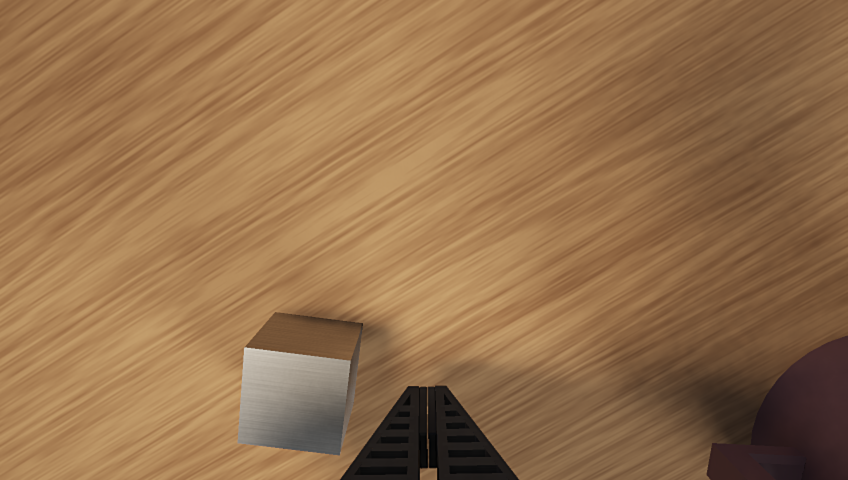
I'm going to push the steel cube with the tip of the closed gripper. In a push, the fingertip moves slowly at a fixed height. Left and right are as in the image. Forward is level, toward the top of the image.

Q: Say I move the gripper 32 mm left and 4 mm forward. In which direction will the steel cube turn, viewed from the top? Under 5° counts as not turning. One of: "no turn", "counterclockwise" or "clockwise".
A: no turn
